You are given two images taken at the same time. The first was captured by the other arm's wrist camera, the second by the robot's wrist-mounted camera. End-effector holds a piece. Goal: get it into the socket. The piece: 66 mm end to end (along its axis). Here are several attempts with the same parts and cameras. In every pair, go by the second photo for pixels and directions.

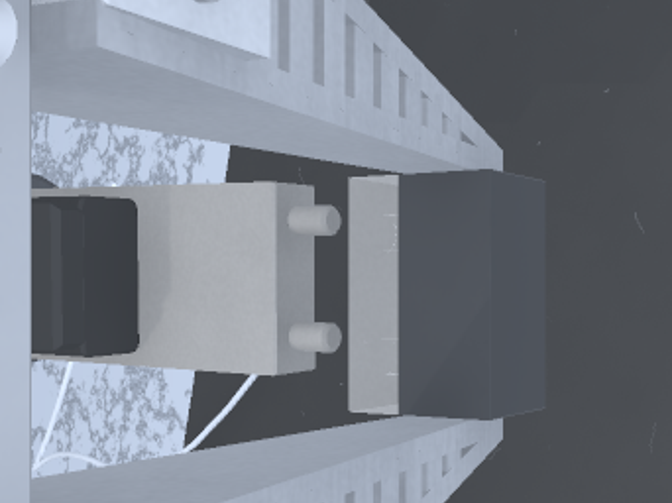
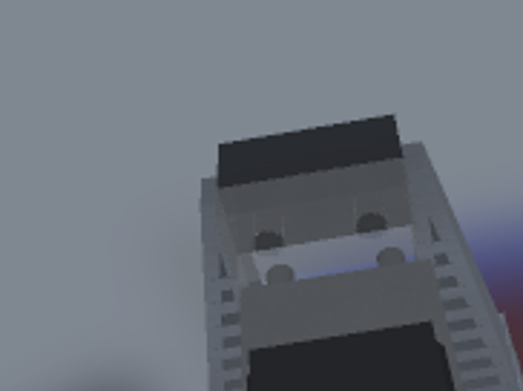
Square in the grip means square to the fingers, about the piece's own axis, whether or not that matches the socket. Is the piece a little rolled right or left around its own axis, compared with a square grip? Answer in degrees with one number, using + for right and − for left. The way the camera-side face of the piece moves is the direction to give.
0.0

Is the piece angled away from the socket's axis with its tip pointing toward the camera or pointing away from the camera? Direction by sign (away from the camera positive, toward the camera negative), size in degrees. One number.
-1.0

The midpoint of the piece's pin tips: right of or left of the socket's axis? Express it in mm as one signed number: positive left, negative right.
-2.2

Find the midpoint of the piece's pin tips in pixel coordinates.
(335, 264)

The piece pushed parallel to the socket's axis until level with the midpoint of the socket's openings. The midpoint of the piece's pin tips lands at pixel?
(331, 223)

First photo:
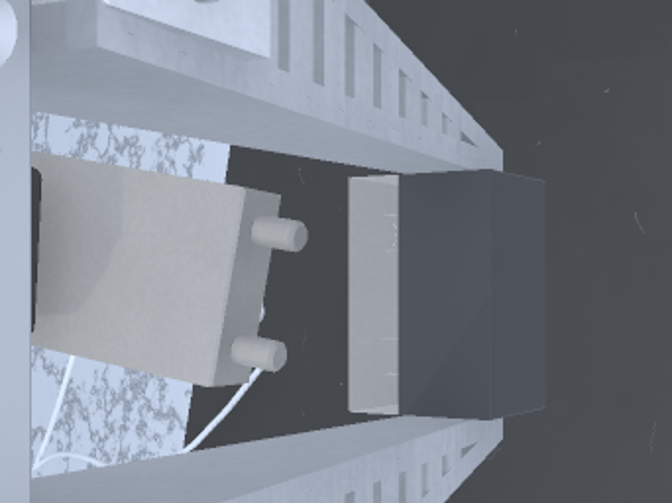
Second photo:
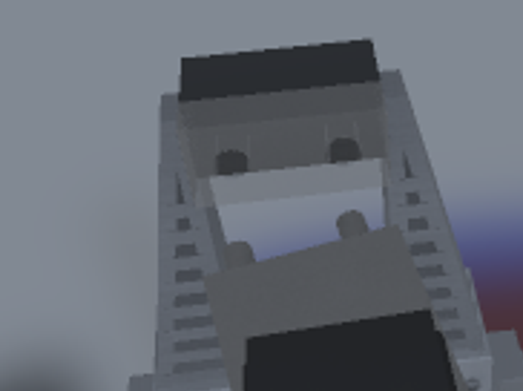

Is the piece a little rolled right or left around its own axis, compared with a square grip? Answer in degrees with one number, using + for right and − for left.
-0.8

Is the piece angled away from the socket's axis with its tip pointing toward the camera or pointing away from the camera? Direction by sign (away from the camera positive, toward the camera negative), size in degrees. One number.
-8.6

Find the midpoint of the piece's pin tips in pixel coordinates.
(293, 233)

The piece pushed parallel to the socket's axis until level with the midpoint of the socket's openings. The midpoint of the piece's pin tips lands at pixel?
(289, 184)

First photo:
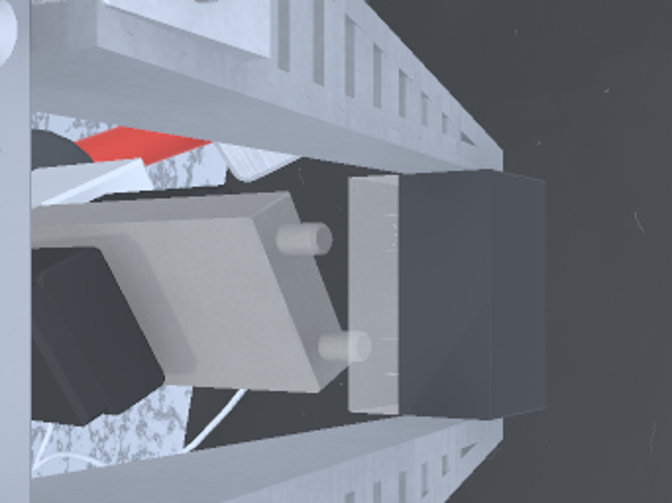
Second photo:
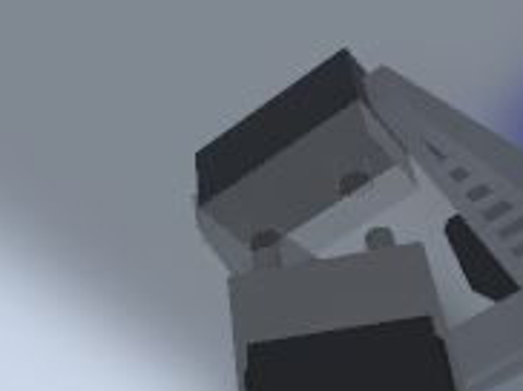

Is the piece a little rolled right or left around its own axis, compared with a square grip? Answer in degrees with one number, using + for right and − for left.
-0.1

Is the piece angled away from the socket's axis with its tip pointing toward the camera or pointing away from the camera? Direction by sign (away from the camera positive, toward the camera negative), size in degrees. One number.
0.0

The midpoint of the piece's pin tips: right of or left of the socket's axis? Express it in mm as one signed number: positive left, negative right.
-1.1

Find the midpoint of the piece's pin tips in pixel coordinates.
(322, 245)

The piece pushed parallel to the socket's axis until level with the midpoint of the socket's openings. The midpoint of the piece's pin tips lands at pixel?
(318, 222)

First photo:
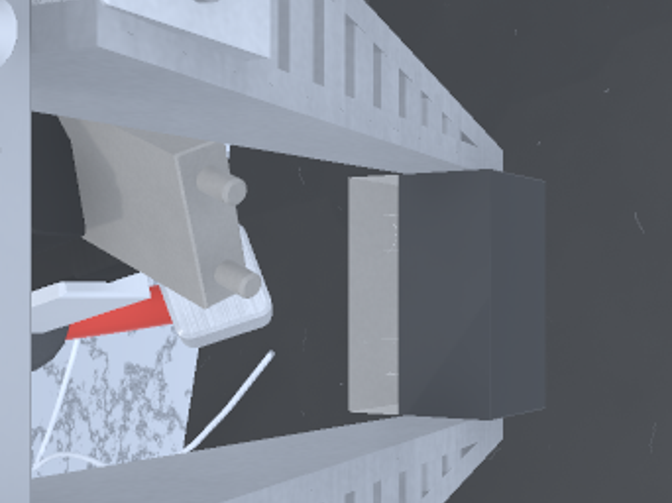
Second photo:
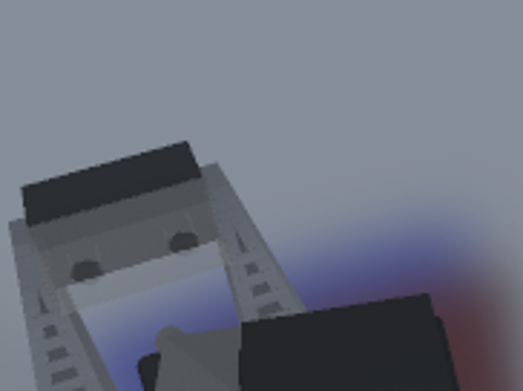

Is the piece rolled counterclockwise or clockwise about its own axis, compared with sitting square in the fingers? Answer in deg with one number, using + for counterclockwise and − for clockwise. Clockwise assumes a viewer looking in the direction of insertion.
-29.7

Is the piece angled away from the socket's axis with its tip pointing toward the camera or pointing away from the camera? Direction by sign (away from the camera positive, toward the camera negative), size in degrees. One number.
2.7

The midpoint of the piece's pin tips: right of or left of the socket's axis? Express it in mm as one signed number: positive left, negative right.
-8.9

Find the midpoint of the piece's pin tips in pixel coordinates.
(215, 332)

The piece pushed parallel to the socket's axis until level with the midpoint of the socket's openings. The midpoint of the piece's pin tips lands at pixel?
(176, 228)
